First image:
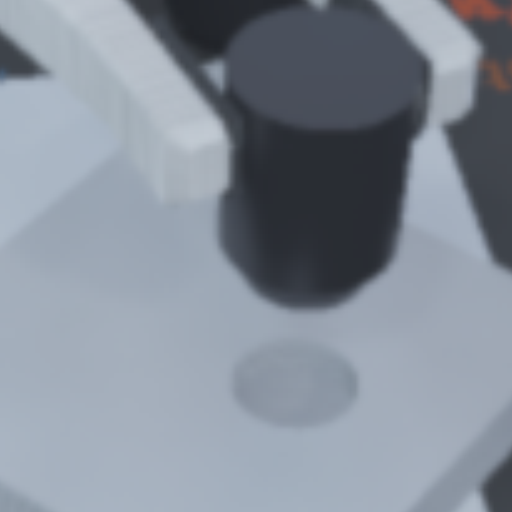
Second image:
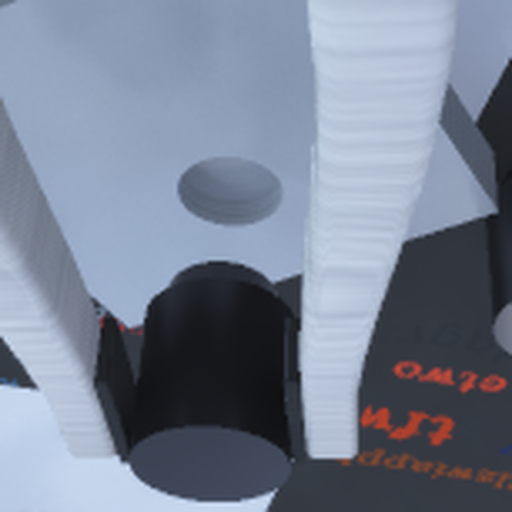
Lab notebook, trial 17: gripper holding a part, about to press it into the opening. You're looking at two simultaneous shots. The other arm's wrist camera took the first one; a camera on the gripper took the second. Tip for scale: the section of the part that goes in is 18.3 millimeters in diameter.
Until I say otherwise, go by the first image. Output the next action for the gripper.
It's lined up and straight, so push it straight in.
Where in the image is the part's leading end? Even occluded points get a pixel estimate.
[304, 267]
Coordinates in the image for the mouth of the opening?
[294, 382]
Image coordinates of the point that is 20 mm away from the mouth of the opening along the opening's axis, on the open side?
[304, 275]
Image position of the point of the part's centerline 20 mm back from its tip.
[316, 146]
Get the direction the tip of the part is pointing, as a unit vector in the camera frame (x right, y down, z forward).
[-0.03, 0.59, 0.81]
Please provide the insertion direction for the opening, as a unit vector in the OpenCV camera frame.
[-0.02, 0.59, 0.81]
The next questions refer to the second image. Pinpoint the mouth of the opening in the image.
[230, 192]
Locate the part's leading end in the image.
[222, 292]
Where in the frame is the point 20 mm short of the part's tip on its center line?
[215, 397]
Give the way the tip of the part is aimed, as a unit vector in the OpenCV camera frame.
[0.03, -0.82, 0.57]
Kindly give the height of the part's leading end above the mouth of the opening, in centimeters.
2.2 cm
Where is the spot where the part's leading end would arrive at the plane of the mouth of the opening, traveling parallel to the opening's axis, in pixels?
[230, 192]
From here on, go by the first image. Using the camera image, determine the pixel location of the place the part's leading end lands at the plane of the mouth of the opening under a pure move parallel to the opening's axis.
[294, 382]
